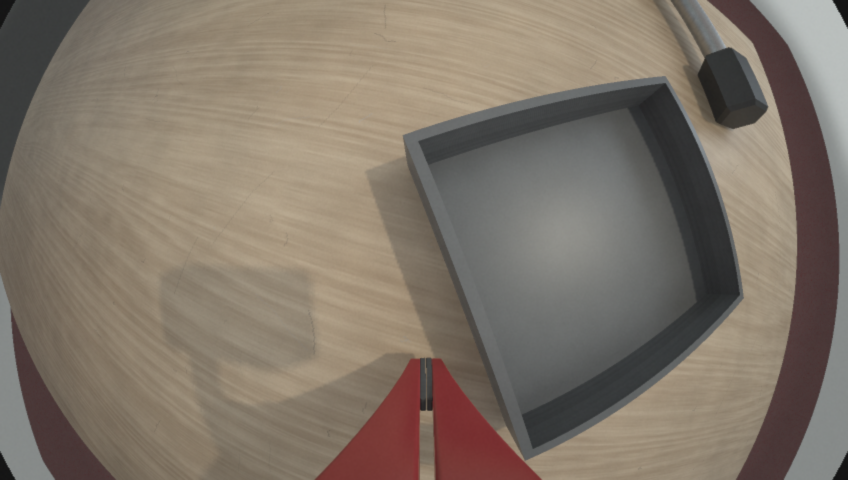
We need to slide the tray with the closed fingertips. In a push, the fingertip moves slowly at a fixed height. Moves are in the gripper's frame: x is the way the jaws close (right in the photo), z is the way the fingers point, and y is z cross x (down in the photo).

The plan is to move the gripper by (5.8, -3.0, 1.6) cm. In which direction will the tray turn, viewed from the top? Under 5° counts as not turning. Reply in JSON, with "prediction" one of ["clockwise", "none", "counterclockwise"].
{"prediction": "none"}
